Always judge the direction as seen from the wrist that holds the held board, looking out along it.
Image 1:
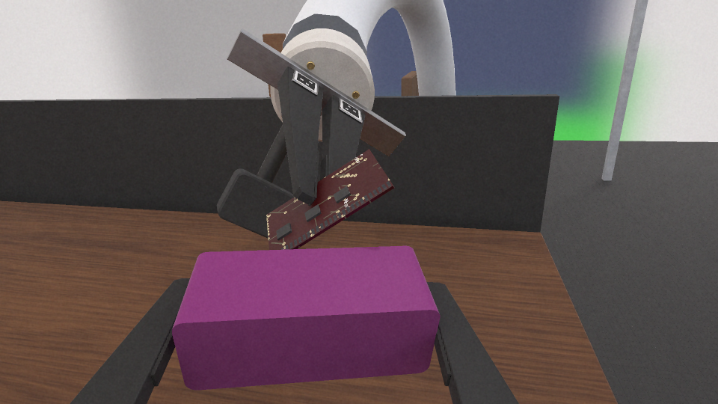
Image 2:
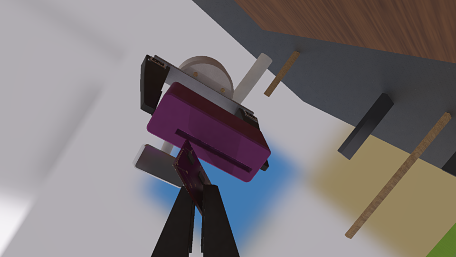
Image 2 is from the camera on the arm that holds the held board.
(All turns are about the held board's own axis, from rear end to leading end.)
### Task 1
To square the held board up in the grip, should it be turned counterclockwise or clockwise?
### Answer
Clockwise
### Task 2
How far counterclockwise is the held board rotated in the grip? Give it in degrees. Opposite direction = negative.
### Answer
26
